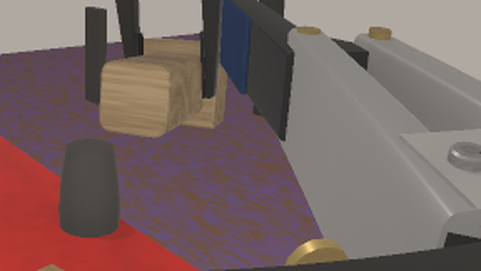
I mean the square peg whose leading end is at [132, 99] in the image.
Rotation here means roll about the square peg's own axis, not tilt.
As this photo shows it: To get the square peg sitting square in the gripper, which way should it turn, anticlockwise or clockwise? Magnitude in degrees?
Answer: Anticlockwise, 6.0 deg
